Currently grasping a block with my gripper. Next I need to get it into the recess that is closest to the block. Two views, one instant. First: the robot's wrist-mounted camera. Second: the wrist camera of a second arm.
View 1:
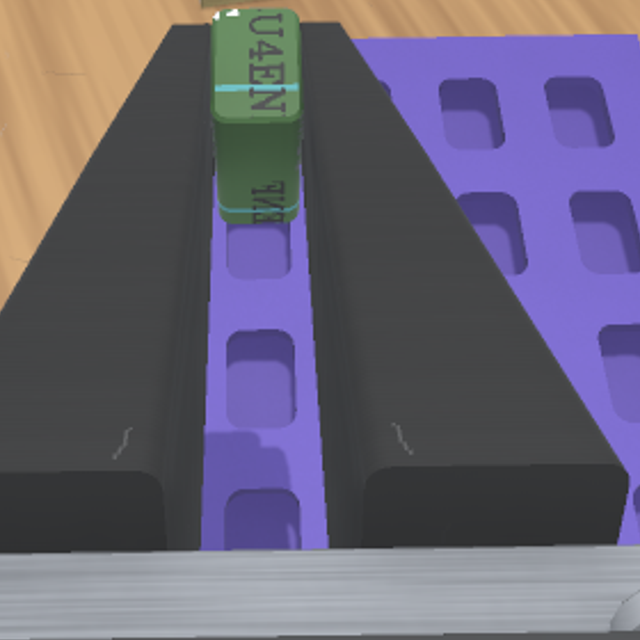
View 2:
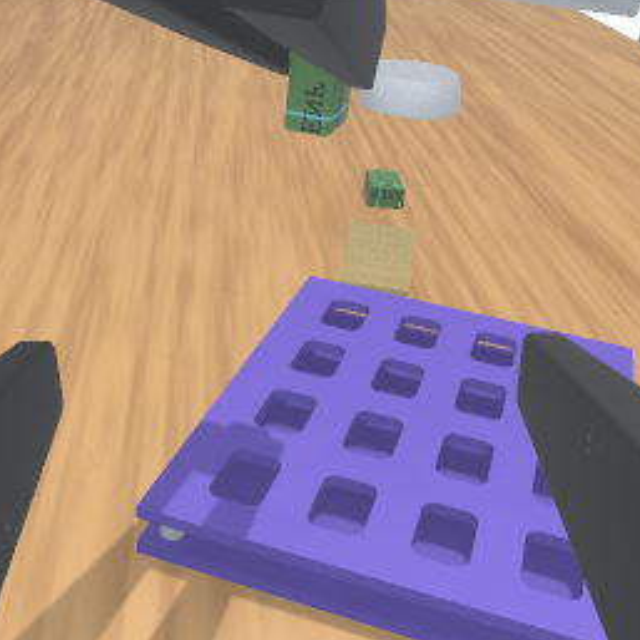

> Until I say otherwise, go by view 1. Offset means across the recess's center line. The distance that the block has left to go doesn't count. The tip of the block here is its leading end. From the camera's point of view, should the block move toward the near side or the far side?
Toward the far side.
